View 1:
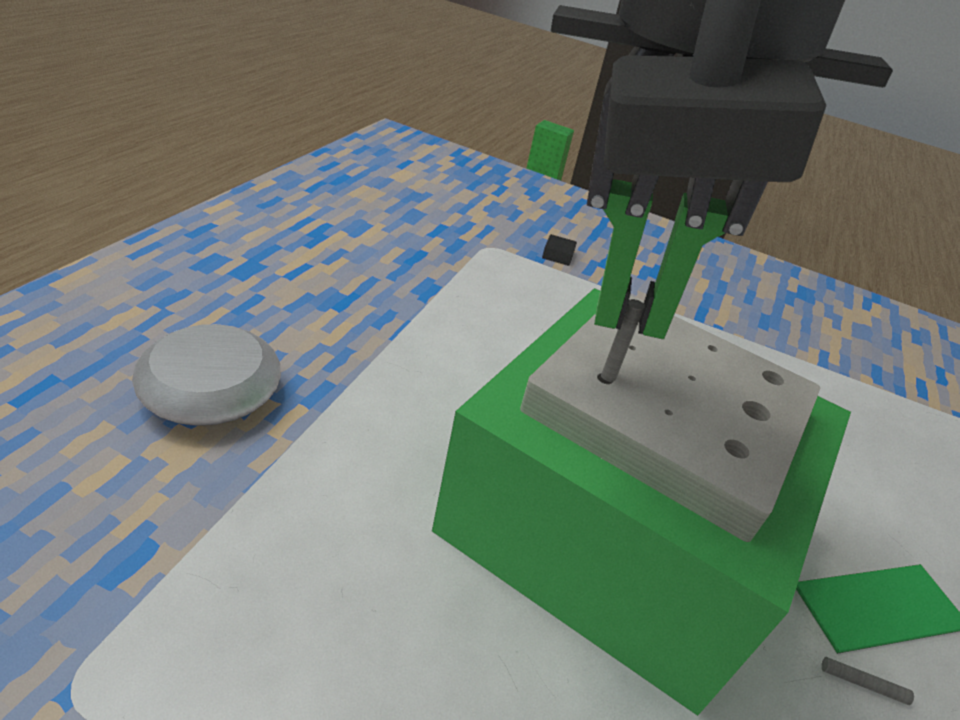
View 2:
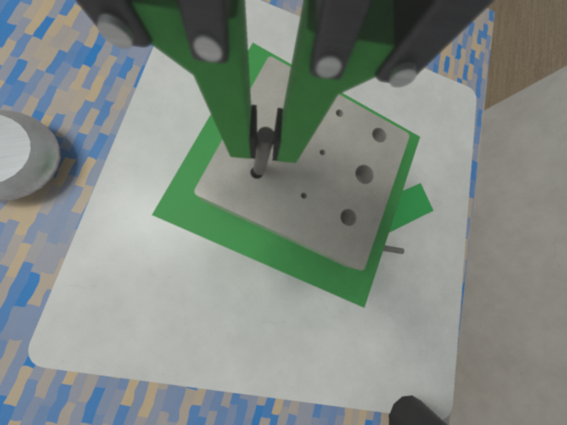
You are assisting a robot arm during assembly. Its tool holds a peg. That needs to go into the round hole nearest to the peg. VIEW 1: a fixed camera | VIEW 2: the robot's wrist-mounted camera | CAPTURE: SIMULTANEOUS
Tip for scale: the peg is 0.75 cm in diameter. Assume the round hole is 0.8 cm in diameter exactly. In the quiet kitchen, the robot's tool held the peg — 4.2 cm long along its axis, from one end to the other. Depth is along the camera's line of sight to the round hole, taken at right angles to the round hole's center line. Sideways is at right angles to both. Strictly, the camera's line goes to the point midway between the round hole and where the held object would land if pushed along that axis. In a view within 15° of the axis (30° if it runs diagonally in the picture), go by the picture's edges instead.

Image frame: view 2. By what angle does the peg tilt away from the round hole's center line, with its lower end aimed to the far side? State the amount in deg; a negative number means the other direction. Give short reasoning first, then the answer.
If it were straight, the peg would be seen about 20° from end-on
It's seen about 20° from end-on
Its upper end leans 20 - 20 = 0°
So: 0
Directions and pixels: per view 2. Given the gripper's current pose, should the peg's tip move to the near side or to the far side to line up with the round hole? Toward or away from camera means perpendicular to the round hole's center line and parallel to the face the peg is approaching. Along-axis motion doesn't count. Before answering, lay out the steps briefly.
View 2: lower end at [259, 169], round hole at [256, 172]
View 1: lower end at [608, 376], round hole at [605, 378]
Let g be the gap along the axis, d the offset away from view 2's camera, and s the offset to the right in view 2
s ≈ 1.2 mm
In view 2 it looks 2.3 mm out along the axis: 0.32 g + 0.95 d - 0.01 s = 2.3
In view 1 it looks 1.6 mm out along the axis: 0.79 g + 0.61 d + 0.03 s = 1.6
Solving: g = 0.1 mm, d = 2.4 mm
So: Near side
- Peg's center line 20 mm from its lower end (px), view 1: [621, 343]
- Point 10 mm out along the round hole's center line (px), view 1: [611, 362]
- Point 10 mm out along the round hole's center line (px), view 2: [257, 166]
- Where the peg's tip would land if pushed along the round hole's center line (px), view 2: [259, 169]
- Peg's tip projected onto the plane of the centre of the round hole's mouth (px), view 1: [608, 376]
